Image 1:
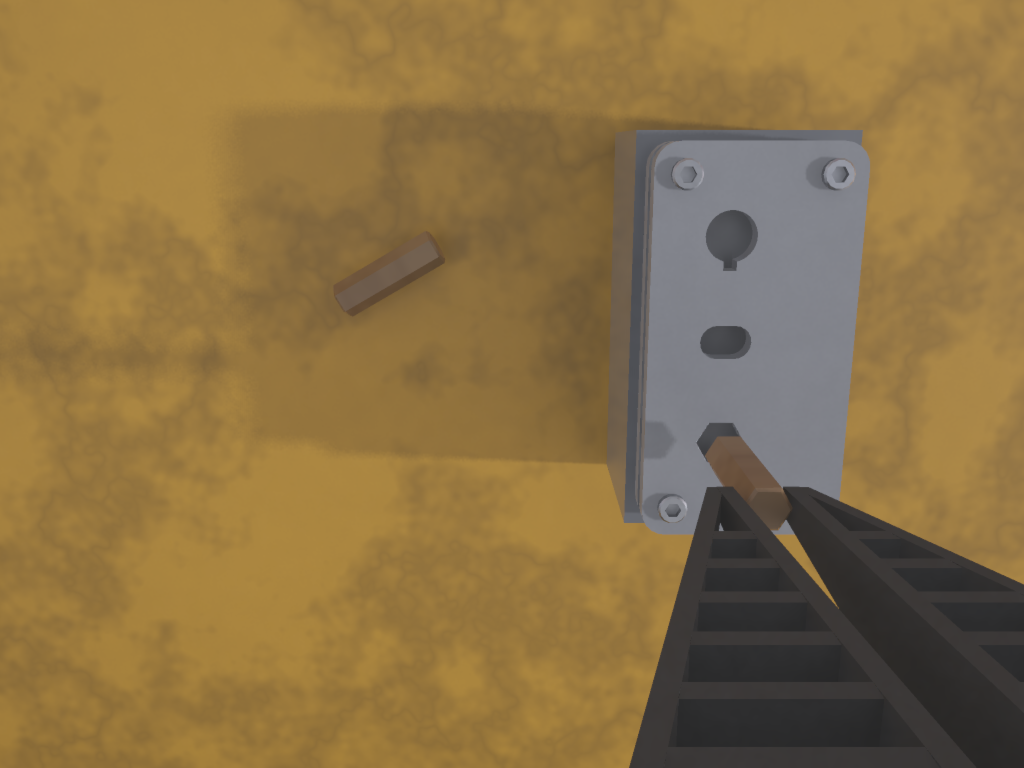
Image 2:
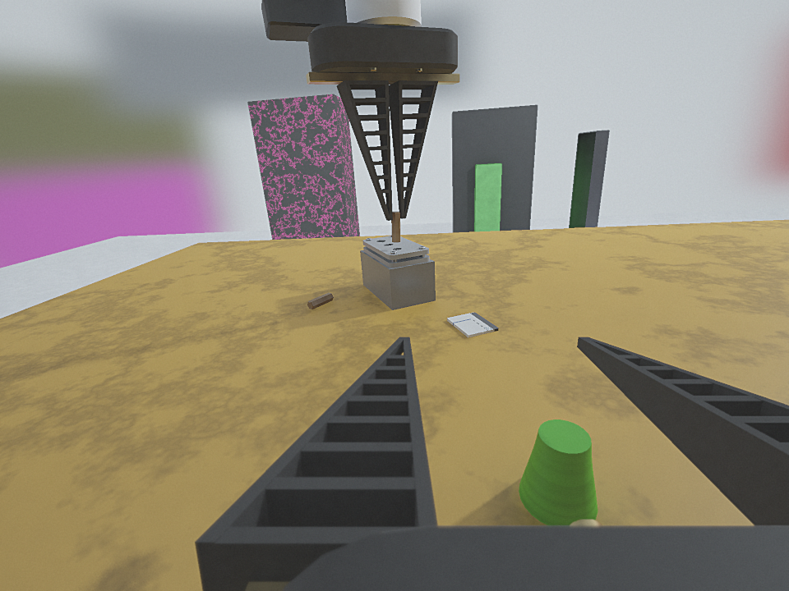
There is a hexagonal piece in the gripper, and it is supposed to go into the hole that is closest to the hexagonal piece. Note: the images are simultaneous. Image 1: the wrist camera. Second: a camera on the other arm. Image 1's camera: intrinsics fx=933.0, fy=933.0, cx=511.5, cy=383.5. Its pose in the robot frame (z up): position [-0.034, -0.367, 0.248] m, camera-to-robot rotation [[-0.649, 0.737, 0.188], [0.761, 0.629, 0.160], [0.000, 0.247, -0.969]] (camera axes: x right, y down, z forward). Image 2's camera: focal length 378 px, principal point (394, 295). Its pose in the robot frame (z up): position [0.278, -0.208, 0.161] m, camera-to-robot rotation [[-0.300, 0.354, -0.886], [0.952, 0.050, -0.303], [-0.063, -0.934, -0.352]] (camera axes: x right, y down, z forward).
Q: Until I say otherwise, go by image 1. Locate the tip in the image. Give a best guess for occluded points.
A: (726, 454)
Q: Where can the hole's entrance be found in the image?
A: (719, 442)
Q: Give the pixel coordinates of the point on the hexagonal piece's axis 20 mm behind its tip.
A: (759, 498)
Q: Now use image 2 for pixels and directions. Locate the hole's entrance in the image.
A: (396, 248)
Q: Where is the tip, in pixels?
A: (396, 241)
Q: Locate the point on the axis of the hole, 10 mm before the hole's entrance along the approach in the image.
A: (396, 237)
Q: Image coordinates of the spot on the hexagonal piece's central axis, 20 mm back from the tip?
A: (395, 217)
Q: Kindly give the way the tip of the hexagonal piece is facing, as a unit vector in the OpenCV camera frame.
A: [0.03, 0.93, 0.36]
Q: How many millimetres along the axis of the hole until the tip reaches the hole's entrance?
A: 6.2 mm
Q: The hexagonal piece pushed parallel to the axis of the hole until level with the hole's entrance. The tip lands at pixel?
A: (396, 248)
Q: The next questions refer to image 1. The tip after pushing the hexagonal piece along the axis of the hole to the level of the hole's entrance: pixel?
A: (719, 443)
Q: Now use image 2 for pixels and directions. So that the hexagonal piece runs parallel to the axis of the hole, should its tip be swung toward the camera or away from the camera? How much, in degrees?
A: Toward, 1°
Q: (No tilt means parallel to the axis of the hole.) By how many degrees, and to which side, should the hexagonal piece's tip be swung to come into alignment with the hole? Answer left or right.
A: 2 degrees, right
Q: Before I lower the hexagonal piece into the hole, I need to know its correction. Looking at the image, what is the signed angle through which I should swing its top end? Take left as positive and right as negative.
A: 2°
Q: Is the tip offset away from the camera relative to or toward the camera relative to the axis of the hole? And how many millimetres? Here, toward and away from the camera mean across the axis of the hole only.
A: Toward, 0.1 mm
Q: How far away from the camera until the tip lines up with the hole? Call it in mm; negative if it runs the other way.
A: +0.1
